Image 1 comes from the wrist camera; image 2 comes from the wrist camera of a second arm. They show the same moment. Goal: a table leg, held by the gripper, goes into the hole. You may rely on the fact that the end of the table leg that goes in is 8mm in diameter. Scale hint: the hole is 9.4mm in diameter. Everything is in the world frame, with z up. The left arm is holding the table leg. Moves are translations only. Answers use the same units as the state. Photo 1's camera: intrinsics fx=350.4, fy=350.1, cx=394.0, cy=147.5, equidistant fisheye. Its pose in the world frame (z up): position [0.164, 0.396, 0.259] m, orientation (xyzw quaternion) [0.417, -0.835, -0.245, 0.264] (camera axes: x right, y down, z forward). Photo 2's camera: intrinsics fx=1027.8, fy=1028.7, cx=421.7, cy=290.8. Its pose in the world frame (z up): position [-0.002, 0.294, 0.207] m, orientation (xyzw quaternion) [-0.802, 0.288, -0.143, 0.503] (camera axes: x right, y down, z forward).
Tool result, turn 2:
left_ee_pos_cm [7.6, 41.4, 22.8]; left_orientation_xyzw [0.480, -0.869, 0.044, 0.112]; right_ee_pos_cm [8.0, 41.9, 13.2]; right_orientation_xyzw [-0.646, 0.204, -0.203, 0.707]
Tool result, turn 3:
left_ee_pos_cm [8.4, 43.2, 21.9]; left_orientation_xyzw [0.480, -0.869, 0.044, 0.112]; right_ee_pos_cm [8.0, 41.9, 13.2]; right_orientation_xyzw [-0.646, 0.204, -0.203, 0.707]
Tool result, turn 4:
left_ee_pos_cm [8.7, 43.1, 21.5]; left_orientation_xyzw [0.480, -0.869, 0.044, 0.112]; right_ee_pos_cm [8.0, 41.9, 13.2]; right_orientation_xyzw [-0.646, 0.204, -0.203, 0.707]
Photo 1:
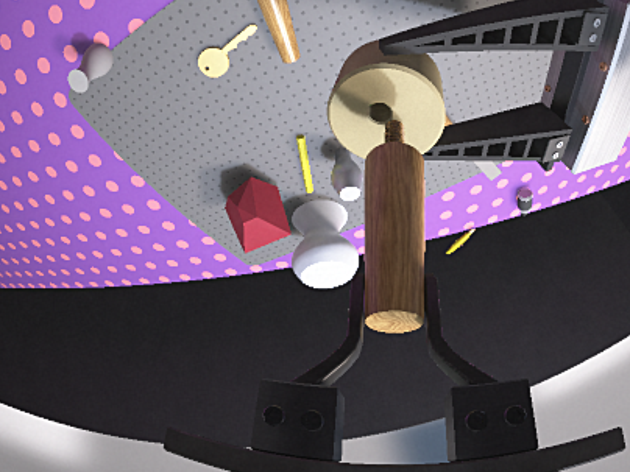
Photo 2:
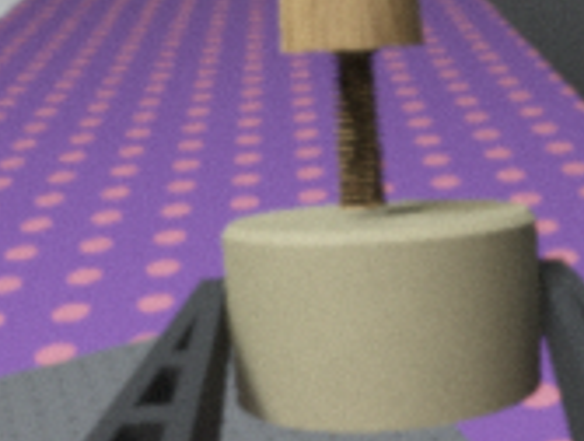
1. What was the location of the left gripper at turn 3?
[8.4, 43.2, 21.9]

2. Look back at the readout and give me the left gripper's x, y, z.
[8.7, 43.1, 21.5]

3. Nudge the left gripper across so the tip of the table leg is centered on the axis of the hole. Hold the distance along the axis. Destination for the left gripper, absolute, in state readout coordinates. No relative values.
[9.5, 43.3, 21.3]
